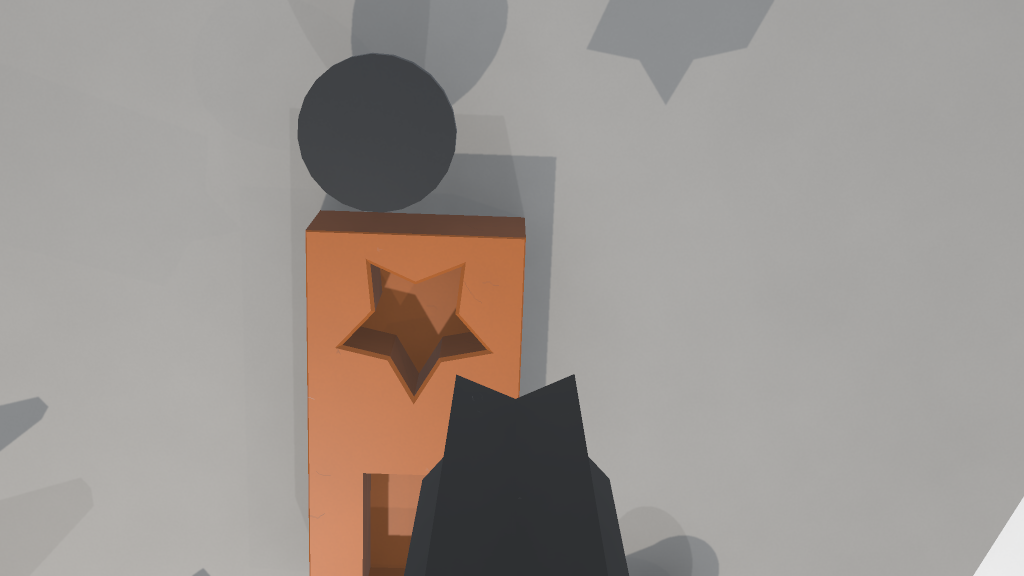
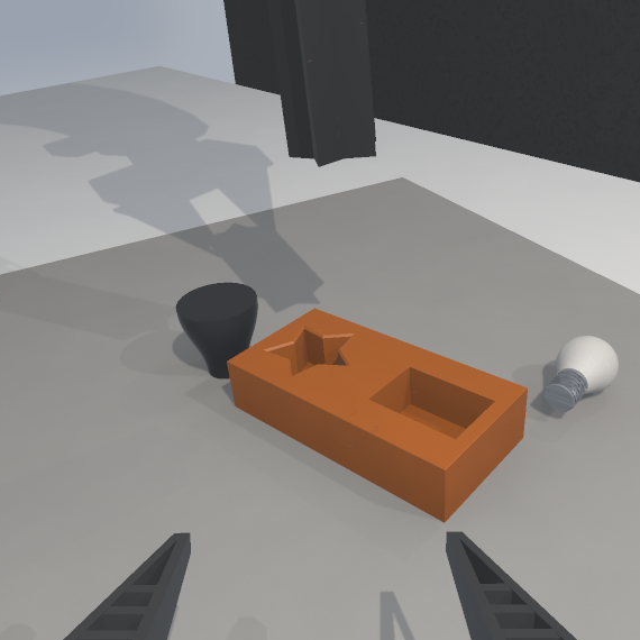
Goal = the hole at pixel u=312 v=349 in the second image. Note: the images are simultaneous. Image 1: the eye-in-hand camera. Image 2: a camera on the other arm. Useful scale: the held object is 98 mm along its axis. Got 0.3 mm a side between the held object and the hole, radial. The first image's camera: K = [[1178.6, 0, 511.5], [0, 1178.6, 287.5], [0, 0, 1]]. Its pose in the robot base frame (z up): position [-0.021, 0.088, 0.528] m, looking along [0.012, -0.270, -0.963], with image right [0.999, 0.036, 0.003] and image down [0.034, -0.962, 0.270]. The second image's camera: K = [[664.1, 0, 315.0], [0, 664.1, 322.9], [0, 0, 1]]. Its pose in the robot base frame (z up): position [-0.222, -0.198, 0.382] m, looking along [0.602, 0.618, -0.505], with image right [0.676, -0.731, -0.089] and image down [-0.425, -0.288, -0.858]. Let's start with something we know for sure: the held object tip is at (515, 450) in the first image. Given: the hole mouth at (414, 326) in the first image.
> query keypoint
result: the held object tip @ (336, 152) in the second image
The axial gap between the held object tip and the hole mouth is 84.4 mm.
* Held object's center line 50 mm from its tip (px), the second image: (323, 24)
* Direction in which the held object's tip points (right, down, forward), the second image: [0.12, 0.87, 0.48]
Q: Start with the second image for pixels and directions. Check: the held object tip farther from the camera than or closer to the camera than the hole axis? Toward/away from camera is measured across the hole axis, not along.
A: Farther
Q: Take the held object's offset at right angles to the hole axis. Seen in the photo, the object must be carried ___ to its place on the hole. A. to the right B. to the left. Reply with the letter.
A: B
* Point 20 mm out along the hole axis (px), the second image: (308, 311)
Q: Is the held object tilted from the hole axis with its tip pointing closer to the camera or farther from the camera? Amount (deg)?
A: Closer, 1.3°
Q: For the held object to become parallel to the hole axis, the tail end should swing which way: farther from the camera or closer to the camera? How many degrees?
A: Closer, 1.3°
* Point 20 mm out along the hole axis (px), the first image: (408, 349)
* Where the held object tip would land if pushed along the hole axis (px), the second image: (349, 323)
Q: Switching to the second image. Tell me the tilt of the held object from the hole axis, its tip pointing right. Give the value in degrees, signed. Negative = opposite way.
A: 1.8
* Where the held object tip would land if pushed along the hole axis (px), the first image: (514, 327)
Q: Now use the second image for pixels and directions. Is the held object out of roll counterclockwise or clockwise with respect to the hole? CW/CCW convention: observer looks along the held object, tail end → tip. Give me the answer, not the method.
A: Counterclockwise
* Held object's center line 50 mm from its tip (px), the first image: (516, 561)
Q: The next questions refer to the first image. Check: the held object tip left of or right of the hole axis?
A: Right
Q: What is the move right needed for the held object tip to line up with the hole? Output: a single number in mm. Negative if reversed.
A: -27.2
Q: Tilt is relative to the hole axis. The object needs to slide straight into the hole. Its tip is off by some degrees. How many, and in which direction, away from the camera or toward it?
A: 2.2 degrees, away from the camera.
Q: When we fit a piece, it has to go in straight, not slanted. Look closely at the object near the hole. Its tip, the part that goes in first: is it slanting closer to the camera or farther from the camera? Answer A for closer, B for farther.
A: B
